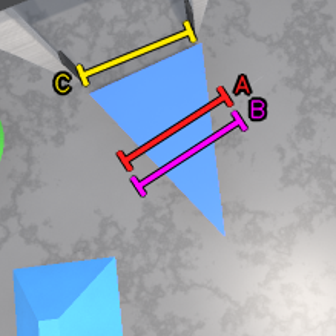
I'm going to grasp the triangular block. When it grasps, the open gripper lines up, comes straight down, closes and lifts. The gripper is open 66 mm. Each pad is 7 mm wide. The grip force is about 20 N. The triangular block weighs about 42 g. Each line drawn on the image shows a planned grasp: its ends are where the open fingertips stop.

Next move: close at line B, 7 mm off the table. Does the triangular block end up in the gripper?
Yes
